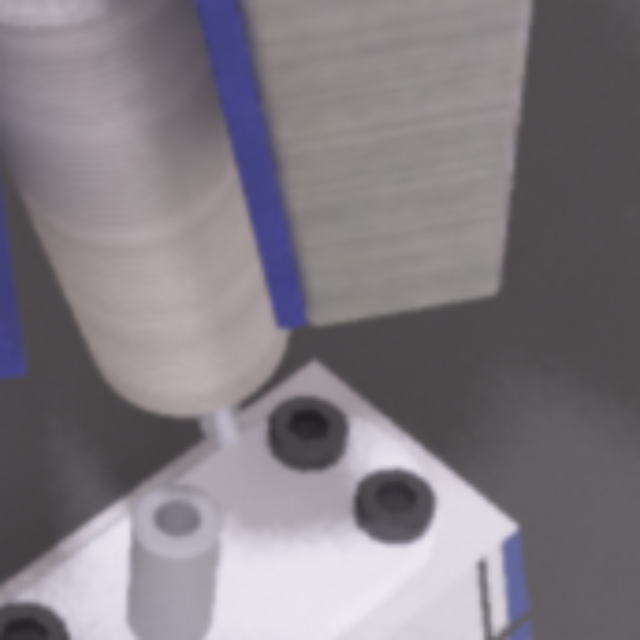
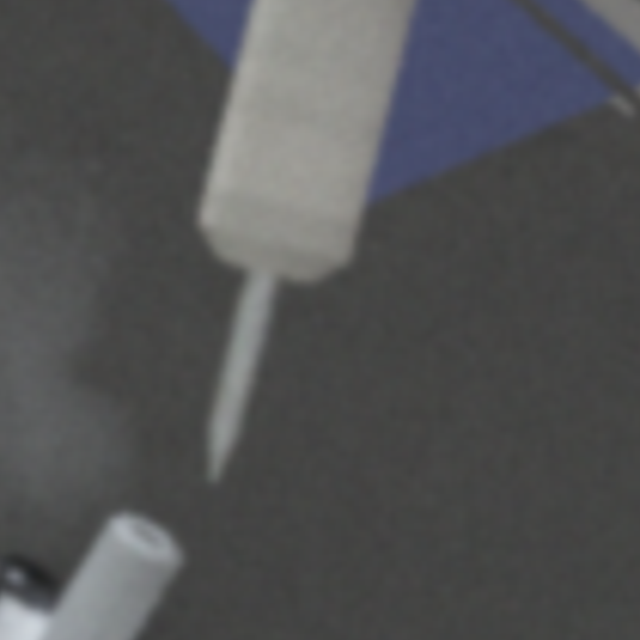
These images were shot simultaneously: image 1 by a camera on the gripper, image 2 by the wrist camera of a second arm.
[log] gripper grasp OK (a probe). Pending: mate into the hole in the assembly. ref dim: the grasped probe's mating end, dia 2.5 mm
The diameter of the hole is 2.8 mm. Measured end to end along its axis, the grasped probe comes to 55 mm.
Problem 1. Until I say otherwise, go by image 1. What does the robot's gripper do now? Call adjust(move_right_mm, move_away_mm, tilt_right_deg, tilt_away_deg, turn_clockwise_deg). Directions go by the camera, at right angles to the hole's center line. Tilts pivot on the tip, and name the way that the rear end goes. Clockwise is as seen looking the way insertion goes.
adjust(-2.8, -0.9, 10, 16, 0)
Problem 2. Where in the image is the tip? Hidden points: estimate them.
(230,446)
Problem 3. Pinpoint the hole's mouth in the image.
(177,516)
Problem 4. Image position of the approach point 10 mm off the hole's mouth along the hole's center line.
(184,417)
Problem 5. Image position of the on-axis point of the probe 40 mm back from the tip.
(109,87)
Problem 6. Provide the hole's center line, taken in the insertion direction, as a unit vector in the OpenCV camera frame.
[-0.17, 0.56, 0.81]
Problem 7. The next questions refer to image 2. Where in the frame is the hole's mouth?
(149,536)
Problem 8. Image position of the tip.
(212,481)
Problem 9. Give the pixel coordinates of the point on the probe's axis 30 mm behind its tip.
(322,52)
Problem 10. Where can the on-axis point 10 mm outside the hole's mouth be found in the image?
(222,417)
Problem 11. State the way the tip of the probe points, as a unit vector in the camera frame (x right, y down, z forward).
[-0.25, 0.97, 0.05]
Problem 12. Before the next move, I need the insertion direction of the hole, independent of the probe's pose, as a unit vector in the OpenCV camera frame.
[-0.52, 0.84, 0.15]
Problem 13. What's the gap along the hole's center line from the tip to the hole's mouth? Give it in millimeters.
6.4 mm
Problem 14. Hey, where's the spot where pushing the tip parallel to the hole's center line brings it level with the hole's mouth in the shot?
(164,557)
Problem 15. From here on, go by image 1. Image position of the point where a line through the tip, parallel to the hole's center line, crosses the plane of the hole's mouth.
(223,508)
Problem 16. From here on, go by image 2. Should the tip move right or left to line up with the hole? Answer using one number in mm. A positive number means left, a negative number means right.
1.7
